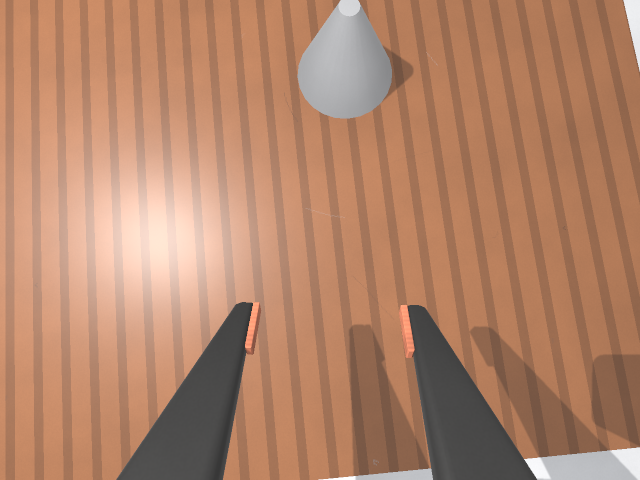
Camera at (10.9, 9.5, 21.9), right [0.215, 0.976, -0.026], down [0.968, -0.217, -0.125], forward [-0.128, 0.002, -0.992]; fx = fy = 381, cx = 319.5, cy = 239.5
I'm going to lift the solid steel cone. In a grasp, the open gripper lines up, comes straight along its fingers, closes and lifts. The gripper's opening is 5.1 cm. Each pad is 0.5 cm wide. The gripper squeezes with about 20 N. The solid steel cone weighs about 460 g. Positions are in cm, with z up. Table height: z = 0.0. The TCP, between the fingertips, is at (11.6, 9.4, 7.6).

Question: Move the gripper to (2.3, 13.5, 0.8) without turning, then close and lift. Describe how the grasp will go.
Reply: The fingers miss it, and close on air.

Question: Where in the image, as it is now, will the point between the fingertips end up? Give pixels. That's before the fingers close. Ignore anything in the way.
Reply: (364, 126)
